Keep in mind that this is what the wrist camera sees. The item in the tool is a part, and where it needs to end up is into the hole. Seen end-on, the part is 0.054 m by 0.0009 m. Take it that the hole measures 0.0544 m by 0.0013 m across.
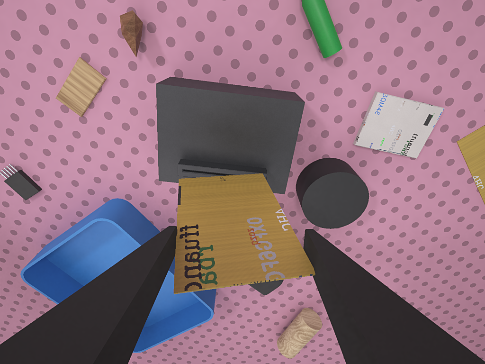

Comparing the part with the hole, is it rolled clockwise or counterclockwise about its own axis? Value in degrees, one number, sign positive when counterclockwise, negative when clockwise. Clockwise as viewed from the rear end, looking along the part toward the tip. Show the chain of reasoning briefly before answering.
Across its tip, its midline runs from (181, 179) to (260, 173)
Matched to the hole, that would run from (181, 175) to (260, 177)
So it's rolled about 6° counterclockwise
=> 6

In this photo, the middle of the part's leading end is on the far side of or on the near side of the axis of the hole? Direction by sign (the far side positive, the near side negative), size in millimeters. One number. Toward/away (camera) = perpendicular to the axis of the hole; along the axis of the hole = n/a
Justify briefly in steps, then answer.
Tip at (221, 176), hole at (222, 175)
Gap along the axis ≈ 12.9 mm
Pushed straight in, it lands at (223, 168)
Its miss has a component of 7.0 px to the near side
Scale that way ≈ 1.31 px/mm
Offset = 7.0 / 1.31 = 5.3 mm
=> -5.3

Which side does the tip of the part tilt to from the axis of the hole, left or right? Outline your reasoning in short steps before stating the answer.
Tip at (221, 176)
50 mm back along its center line: (233, 224)
If it were straight, that would be at (214, 222)
The difference has a component of 19.2 px right
At about 2.07 px/mm, that's 19.2 / 2.07 = 9.3 mm
Its rear end leans asin(9.3 / 50) = 11° that way, so its tip points left
=> left
